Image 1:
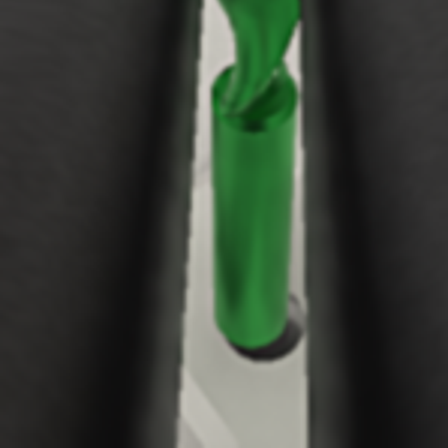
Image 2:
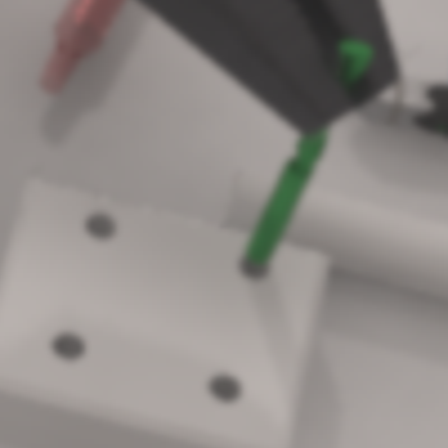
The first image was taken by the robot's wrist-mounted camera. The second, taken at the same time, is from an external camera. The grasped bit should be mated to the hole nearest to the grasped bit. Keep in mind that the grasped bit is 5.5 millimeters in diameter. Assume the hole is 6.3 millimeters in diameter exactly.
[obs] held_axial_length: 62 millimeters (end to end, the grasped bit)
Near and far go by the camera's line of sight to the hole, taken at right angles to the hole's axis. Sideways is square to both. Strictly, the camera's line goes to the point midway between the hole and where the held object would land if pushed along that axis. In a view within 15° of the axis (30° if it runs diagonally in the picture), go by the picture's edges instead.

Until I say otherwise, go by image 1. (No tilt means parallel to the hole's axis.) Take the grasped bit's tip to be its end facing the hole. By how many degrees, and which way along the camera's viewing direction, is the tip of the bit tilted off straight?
3° toward the camera
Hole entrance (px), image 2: (253, 266)
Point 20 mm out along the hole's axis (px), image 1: (268, 186)
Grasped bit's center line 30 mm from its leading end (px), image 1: (254, 71)

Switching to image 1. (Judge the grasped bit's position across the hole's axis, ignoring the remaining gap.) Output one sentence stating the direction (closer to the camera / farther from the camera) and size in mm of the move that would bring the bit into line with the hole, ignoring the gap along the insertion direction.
Move it 0.7 mm farther from the camera.
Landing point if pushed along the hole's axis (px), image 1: (250, 329)

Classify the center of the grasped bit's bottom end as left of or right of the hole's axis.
Left

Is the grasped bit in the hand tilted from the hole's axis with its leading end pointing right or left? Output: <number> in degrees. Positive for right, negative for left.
0
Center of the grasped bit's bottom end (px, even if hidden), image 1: (250, 314)
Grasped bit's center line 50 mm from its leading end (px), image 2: (336, 92)
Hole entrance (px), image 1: (263, 321)
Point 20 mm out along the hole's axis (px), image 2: (279, 201)
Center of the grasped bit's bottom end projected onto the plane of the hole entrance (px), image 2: (255, 261)
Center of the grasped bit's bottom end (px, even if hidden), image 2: (258, 253)
